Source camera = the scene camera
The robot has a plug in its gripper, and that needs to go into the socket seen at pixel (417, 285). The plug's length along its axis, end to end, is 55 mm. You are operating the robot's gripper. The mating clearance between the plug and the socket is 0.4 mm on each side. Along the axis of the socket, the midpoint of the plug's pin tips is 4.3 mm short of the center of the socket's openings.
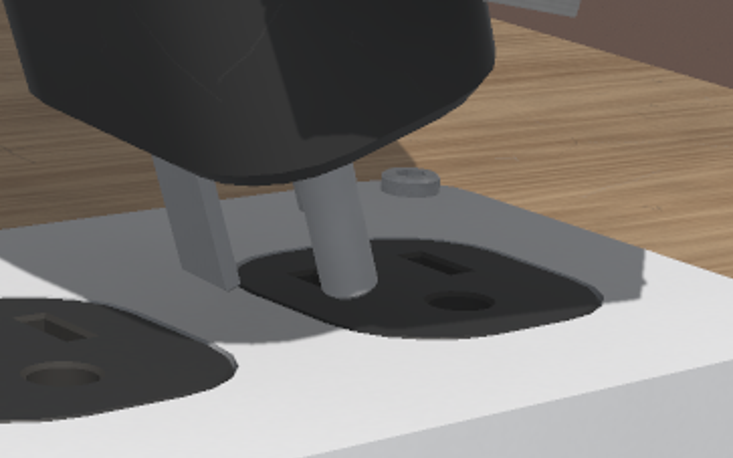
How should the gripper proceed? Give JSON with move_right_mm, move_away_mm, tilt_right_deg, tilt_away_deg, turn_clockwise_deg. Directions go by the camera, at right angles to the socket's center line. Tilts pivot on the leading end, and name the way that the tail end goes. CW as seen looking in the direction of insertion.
{"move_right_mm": 9.5, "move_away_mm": 10.9, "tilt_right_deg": 11, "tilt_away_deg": 14, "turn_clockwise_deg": 0}
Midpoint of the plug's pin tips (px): (307, 267)
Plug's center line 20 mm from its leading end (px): (258, 55)
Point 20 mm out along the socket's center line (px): (422, 67)
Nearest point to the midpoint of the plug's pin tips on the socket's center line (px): (418, 239)
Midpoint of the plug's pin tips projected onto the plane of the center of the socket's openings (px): (307, 314)
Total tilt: 18.0°
